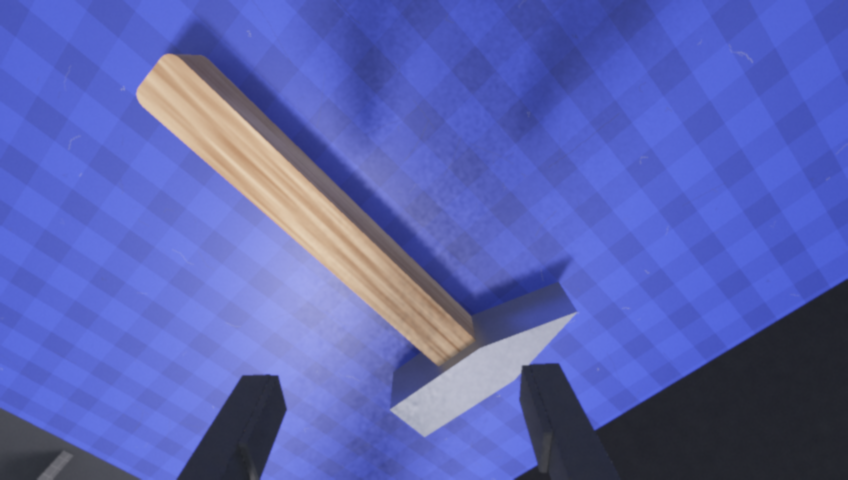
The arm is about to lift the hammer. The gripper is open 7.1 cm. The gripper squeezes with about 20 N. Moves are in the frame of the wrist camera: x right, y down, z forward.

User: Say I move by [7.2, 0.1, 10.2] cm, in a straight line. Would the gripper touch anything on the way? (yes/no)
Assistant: yes

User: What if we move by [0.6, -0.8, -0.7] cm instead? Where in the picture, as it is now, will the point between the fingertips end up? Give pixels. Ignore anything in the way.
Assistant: [421, 369]

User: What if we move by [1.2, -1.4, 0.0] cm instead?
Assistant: [440, 341]
